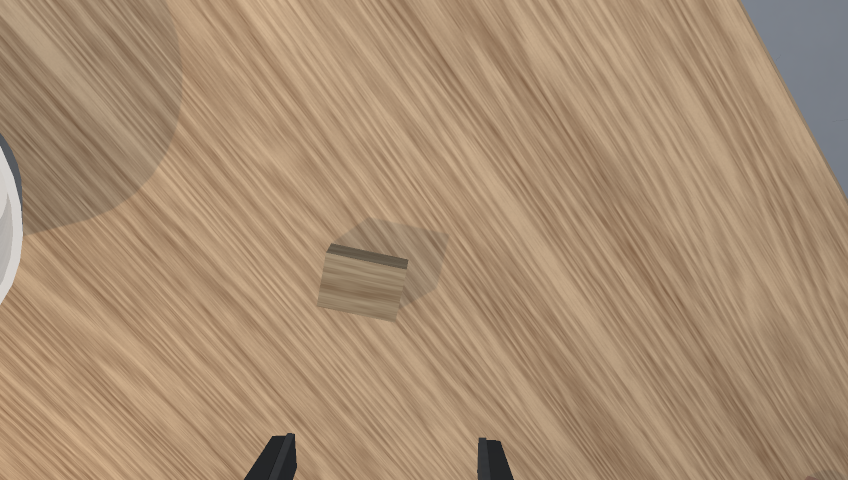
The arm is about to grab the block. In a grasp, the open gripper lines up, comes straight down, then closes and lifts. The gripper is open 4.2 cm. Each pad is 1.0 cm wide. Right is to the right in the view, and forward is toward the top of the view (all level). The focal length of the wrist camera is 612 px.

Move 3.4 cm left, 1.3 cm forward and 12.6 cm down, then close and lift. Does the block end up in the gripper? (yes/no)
no
